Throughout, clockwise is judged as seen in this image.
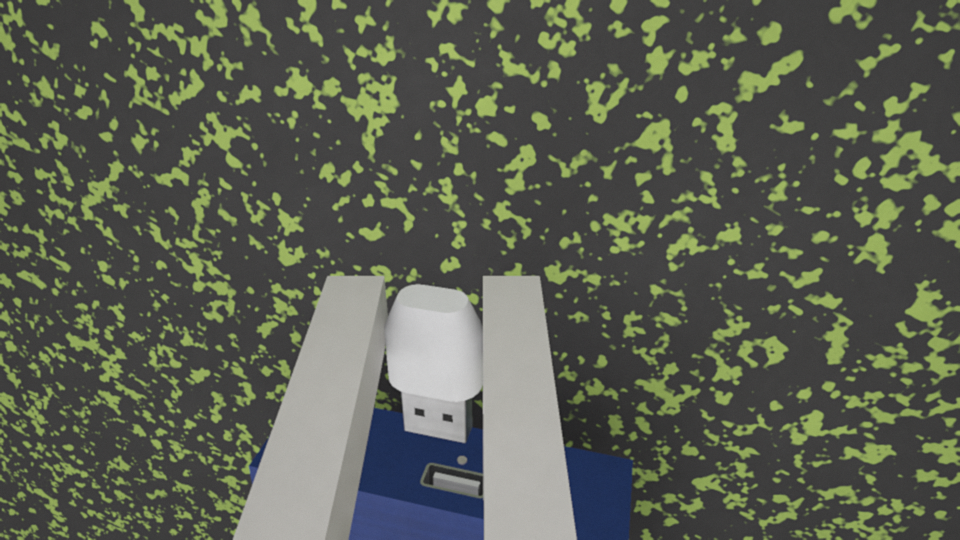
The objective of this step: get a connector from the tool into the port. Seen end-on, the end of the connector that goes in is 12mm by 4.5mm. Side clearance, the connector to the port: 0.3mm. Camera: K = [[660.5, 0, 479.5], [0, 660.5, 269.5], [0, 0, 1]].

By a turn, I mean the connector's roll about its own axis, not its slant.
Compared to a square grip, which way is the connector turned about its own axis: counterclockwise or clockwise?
clockwise
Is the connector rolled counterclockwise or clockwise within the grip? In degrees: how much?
clockwise, 15°
